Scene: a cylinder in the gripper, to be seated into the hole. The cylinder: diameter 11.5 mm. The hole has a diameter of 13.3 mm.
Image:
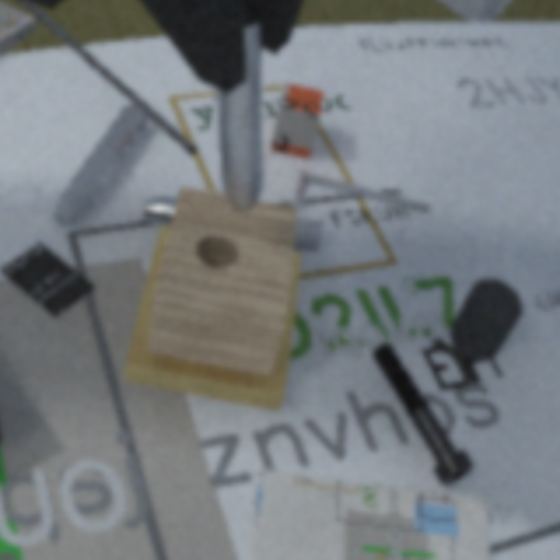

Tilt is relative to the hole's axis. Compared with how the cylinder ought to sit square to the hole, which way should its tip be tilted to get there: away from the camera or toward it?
Toward it

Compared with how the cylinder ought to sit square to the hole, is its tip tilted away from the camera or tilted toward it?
Away from the camera

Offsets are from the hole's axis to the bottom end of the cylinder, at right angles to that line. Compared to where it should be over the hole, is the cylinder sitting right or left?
right

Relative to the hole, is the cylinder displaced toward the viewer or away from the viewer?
Toward the viewer

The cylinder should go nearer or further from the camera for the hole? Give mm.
Further, 3 mm.

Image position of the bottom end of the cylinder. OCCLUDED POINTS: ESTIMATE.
(243, 202)

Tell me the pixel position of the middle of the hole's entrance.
(217, 251)

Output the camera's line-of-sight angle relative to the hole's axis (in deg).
42.4°

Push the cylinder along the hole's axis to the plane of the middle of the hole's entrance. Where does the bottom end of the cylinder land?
(231, 261)

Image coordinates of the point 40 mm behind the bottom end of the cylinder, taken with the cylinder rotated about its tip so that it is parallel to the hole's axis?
(265, 90)
